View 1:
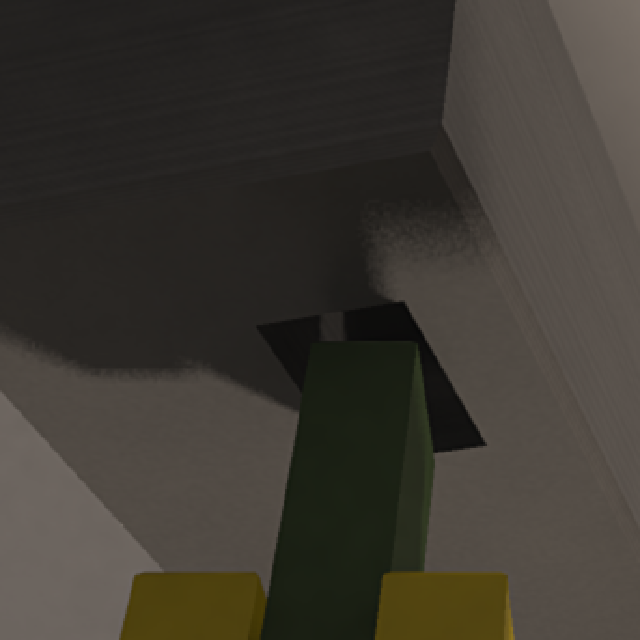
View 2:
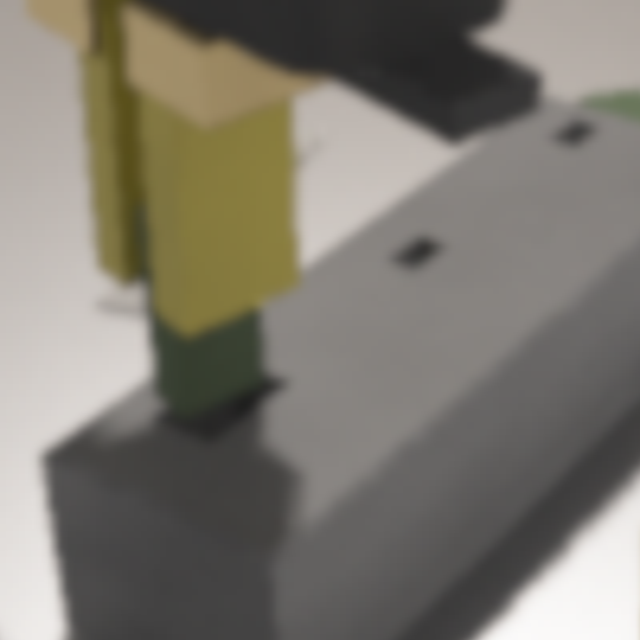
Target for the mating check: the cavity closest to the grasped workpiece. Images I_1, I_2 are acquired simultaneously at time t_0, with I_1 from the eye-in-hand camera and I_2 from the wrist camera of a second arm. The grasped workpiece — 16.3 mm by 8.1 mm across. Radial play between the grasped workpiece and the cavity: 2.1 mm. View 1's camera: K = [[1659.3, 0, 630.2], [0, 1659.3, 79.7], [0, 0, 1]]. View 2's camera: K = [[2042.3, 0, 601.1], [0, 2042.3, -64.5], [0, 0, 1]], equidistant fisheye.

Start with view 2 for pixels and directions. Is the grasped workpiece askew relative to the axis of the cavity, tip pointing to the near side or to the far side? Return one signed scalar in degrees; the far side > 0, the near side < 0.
0
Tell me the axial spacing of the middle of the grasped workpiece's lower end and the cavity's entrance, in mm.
2.0 mm
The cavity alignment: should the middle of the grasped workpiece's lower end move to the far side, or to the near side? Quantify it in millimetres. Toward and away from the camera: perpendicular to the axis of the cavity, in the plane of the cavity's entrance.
Far side, 0.6 mm
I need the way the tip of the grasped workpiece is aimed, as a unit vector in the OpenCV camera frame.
[-0.03, 0.92, 0.39]
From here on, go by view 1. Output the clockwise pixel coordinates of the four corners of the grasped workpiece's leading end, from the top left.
(324, 341), (408, 341), (425, 449), (347, 448)
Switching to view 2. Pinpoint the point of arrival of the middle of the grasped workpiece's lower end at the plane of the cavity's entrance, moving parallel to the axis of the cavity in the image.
(211, 402)
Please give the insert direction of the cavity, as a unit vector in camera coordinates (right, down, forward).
[-0.04, 0.92, 0.38]
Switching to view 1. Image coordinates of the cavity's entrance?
(376, 388)
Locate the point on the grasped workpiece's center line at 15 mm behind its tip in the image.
(353, 567)
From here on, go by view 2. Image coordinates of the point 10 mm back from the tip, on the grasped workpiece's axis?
(206, 339)
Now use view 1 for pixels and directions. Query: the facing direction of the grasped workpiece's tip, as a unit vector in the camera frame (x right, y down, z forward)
[0.00, -0.70, 0.72]
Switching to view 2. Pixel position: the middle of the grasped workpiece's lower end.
(210, 391)
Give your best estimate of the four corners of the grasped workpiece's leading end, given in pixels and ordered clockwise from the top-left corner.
(161, 400), (235, 365), (260, 383), (184, 418)
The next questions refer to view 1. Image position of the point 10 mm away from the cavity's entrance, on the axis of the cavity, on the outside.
(362, 496)
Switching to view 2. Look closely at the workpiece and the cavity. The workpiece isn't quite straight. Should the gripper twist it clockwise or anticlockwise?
anticlockwise
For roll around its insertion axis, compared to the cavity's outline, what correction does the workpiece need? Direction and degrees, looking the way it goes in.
Counterclockwise 15°
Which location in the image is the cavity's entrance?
(221, 399)
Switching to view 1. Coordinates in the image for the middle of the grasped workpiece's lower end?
(376, 397)
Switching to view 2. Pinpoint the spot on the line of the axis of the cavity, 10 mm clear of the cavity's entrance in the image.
(218, 347)
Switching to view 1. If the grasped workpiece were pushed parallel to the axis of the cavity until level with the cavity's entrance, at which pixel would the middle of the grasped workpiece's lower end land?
(379, 376)
